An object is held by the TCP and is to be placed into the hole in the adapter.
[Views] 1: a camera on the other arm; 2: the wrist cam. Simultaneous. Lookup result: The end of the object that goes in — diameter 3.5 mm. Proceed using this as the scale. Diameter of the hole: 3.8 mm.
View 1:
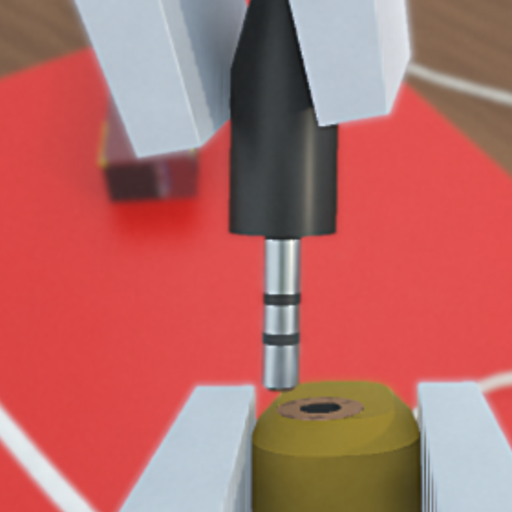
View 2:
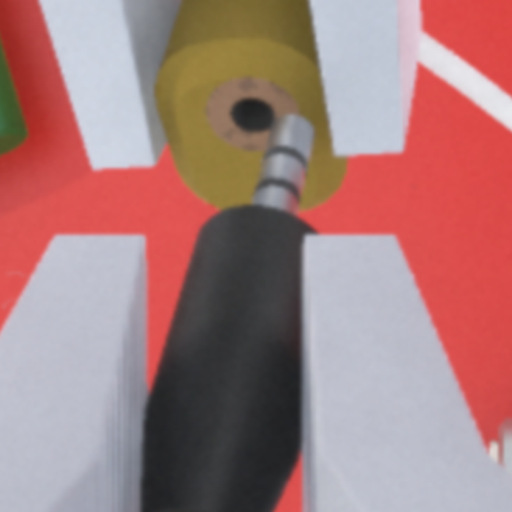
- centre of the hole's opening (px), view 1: (320, 408)
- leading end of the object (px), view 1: (280, 388)
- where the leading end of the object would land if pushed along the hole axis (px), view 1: (280, 409)
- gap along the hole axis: 2 mm
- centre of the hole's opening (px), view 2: (253, 115)
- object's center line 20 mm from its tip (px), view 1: (283, 166)
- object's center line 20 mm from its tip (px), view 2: (247, 324)
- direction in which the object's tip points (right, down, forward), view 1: [-0.01, 1.00, -0.03]
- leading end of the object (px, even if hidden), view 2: (293, 127)

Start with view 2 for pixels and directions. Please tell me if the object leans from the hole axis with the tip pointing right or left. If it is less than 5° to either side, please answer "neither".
neither

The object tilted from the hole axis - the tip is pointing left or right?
right

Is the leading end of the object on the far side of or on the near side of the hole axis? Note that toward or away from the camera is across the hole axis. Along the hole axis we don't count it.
near side
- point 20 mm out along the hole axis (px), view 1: (317, 185)
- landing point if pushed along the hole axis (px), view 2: (296, 113)

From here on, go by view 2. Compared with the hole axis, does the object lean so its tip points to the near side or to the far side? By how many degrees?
1° to the far side

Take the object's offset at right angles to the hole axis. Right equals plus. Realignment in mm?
-3 mm

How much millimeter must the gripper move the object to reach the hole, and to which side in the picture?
3 mm to the left
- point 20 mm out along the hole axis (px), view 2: (210, 310)

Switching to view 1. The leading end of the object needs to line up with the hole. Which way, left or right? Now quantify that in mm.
4 mm right

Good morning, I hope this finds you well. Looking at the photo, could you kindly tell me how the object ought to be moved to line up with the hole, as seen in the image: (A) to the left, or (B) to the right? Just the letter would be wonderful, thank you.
B

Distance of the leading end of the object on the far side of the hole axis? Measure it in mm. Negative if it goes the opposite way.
0
